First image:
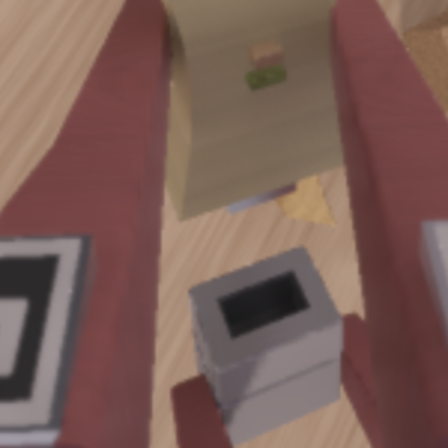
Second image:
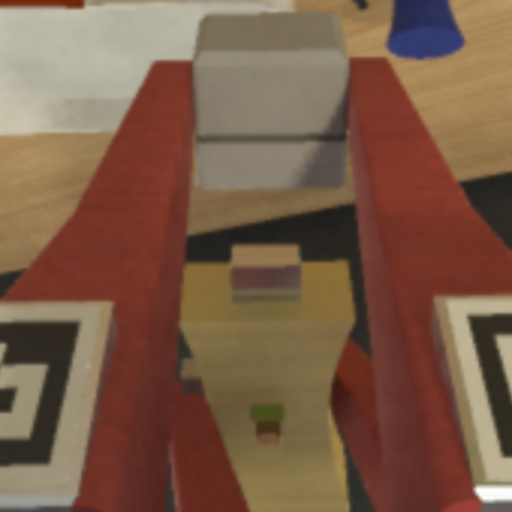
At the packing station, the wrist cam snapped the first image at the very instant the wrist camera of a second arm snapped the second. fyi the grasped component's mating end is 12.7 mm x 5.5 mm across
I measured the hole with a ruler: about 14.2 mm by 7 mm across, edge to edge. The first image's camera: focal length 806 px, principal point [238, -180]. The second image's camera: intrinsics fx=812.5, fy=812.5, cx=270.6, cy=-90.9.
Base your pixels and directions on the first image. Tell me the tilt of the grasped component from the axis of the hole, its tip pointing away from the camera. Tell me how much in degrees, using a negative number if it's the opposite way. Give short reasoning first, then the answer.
If it were straight, the grasped component would be seen about 41° from end-on
It's seen about 41° from end-on
Its back end leans 41 - 41 = 0°
Answer: 0
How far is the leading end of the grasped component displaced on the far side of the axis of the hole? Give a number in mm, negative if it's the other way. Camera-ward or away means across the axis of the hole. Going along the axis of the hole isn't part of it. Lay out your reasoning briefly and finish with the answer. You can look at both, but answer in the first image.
The first image: tip at [257, 191], hole at [263, 303]
The second image: tip at [265, 255], hole at [271, 159]
Let g be the gap along the axis, d the offset away from the first image's camera, and s the offset to the right in the first image
s ≈ 0.0 mm
In the first image it looks 16.6 mm out along the axis: 0.57 g + 0.82 d = 16.6
In the second image it looks 16.8 mm out along the axis: 0.82 g - 0.54 d + 0.19 s = 16.8
Solving: g = 23.2 mm, d = 4.1 mm
Answer: 4.1
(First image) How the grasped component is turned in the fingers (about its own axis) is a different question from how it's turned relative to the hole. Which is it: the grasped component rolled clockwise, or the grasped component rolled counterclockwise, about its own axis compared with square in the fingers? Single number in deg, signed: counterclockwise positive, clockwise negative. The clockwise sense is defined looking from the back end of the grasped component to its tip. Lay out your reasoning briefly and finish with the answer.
Across its tip, its midline runs from [225, 202] to [289, 180]
Square in the fingers, that would run from [223, 192] to [292, 189]
So it's rolled about 20° counterclockwise
Answer: 20
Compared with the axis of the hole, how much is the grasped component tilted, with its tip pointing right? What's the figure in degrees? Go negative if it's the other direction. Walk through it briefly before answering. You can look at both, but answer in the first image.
Tip at [257, 191]
30 mm back along its center line: [251, 54]
If it were straight, that would be at [251, 54]
The difference has a component of 0.2 px right
At about 6.35 px/mm, that's 0.2 / 6.35 = 0.0 mm
Its back end leans asin(0.0 / 30) = 0° that way
Answer: 0
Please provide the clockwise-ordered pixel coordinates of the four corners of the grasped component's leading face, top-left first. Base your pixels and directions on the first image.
[220, 190], [283, 169], [295, 191], [230, 214]
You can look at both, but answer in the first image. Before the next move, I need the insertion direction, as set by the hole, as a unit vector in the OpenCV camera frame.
[0.05, 0.91, 0.41]
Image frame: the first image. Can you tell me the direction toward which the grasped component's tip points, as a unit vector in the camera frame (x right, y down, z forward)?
[0.04, 0.91, 0.41]
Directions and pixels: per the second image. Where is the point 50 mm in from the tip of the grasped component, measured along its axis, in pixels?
[269, 458]
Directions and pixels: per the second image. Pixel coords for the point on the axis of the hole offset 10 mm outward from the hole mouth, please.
[272, 208]
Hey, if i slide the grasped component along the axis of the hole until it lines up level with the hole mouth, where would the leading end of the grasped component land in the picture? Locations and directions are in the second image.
[263, 145]
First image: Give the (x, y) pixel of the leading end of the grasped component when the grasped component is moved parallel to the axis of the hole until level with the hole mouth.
[262, 282]
